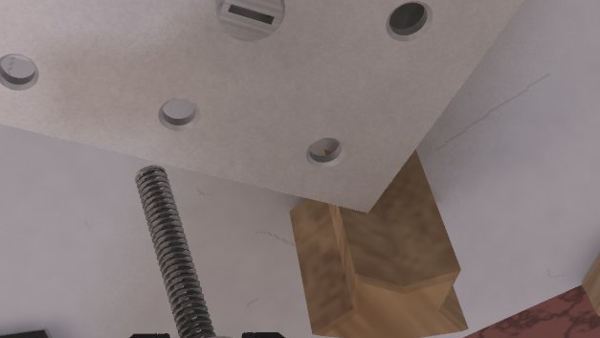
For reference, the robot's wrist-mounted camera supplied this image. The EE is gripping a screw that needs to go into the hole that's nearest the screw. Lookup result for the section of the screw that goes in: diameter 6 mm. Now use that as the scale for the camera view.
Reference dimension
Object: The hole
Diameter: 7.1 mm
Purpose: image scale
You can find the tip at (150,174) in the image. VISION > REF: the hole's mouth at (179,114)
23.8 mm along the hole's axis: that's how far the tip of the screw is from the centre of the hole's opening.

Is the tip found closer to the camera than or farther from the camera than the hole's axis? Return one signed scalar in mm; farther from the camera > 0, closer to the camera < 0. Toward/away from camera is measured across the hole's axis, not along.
-5.0
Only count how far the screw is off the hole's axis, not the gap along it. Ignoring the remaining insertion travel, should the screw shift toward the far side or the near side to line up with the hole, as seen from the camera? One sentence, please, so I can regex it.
It should shift toward the far side.
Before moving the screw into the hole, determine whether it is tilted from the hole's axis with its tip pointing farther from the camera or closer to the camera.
Closer
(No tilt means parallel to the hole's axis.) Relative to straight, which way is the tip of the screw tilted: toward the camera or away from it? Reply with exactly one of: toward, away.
toward
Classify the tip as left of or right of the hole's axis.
Left
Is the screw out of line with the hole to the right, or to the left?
left
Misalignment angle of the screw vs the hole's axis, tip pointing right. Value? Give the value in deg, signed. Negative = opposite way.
-13
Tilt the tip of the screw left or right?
Right
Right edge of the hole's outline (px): (196,114)
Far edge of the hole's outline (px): (179,128)
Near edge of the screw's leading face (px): (150,164)
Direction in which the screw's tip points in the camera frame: [-0.24, -0.83, 0.51]
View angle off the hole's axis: 38°
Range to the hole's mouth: 16.4 cm
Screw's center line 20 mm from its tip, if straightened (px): (150,255)
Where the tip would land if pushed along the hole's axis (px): (149,96)
